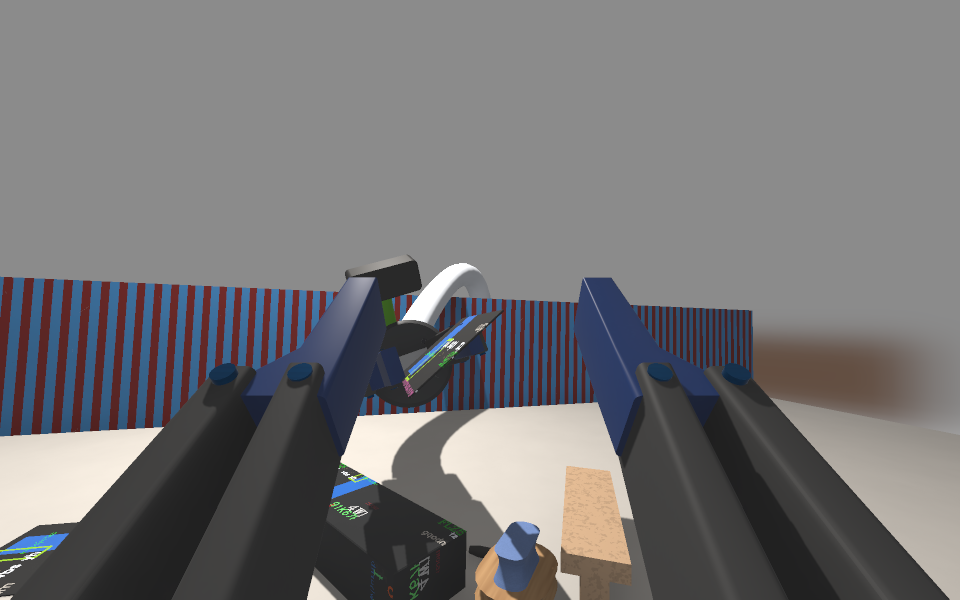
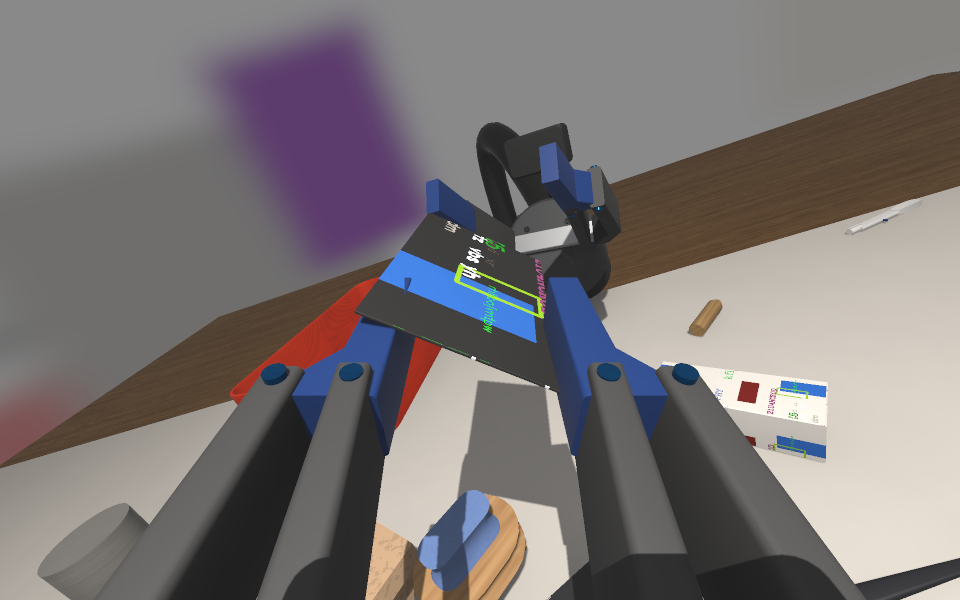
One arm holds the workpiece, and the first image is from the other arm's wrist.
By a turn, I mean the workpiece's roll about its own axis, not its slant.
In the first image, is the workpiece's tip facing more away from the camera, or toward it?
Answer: Toward

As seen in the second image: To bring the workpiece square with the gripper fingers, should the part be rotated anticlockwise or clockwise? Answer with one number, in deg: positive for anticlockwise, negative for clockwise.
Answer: 23
